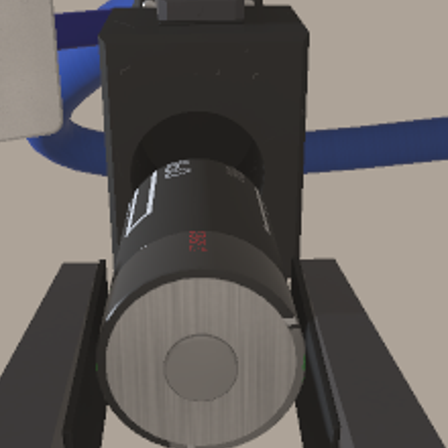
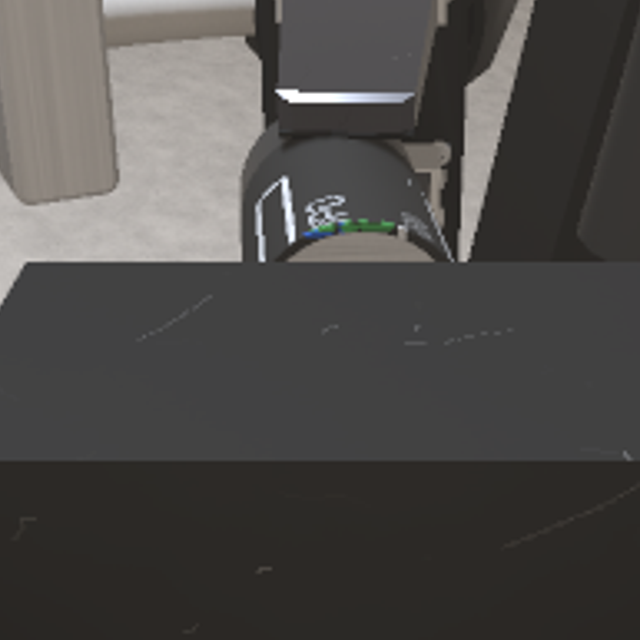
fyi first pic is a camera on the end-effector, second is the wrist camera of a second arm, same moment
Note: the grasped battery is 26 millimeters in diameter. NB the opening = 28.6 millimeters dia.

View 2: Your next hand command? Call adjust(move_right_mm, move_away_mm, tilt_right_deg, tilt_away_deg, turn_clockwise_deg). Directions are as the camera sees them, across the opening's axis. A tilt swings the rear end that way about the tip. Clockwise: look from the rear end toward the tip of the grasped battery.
adjust(-0.1, 0.2, 5, 0, 0)
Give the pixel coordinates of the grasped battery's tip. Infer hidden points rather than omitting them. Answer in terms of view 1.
(197, 226)
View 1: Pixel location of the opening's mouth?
(197, 176)
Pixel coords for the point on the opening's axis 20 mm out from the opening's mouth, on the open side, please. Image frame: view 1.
(198, 213)
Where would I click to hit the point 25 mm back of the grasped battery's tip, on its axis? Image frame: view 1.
(198, 282)
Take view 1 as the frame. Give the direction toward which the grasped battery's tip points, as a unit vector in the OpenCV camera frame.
[-0.02, -0.34, 0.94]
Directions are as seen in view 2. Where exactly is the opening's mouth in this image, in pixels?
(360, 443)
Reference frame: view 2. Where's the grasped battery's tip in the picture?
(358, 329)
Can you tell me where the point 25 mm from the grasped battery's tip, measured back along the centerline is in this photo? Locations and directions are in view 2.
(341, 250)
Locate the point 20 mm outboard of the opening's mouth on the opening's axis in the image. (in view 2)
(358, 353)
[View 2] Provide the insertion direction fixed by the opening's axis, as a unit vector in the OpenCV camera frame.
[0.00, 0.46, -0.89]
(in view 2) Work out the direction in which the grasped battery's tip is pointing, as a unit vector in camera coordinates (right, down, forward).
[0.08, 0.45, -0.89]
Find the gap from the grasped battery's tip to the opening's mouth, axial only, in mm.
26
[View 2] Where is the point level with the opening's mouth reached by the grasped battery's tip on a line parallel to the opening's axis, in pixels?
(361, 441)
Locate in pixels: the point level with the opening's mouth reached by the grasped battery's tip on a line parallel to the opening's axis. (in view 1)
(196, 176)
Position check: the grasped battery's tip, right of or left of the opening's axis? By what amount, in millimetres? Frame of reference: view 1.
0 mm
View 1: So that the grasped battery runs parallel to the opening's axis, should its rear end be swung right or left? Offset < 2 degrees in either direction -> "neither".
neither
